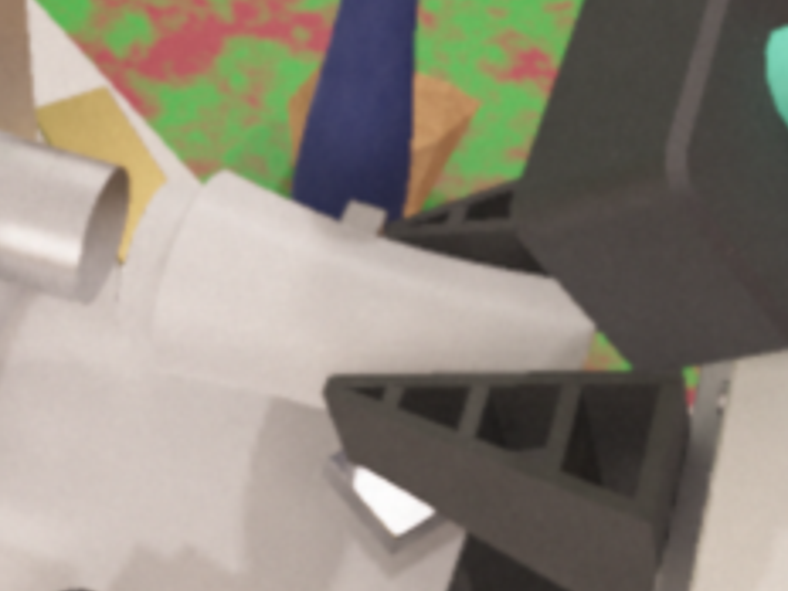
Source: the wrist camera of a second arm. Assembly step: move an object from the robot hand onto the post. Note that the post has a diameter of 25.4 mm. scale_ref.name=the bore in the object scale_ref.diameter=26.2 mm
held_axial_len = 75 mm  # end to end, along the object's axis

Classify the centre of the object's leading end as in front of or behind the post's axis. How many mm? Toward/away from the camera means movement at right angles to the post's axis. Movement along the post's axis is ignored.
behind, 5.6 mm
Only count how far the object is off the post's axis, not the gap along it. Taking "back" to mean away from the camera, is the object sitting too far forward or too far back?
too far back
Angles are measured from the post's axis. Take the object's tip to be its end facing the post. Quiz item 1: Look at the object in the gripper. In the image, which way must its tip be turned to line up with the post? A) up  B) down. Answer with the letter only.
B
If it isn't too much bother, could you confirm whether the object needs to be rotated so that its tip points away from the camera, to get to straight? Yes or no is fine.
No
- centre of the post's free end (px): (104, 236)
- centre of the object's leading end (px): (152, 258)
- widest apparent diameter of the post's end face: 145 px
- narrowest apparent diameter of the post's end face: 39 px
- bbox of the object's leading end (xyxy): [116, 177, 186, 338]
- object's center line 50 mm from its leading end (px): (423, 347)
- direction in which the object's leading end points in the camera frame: [-0.91, -0.32, 0.28]
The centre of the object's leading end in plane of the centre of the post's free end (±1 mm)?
no
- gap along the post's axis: 8.1 mm
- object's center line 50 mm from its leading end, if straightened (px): (427, 339)
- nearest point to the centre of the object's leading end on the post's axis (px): (147, 249)
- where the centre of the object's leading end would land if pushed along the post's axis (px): (110, 246)
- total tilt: 4°
